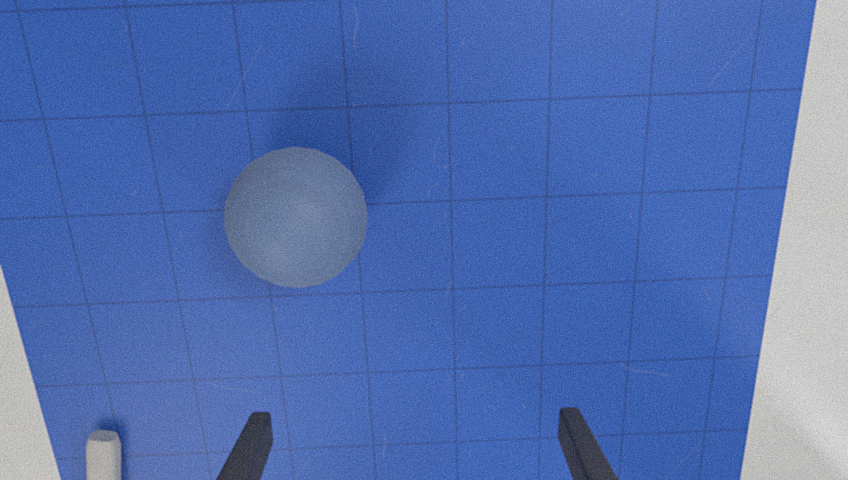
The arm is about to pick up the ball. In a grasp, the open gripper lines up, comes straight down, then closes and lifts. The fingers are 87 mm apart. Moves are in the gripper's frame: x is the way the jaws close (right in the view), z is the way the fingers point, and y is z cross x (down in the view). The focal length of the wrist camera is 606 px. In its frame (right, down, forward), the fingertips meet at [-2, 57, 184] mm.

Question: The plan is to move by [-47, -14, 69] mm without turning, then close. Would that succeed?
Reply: No

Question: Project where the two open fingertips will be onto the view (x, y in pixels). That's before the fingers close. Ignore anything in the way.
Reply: [188, 296] and [404, 293]
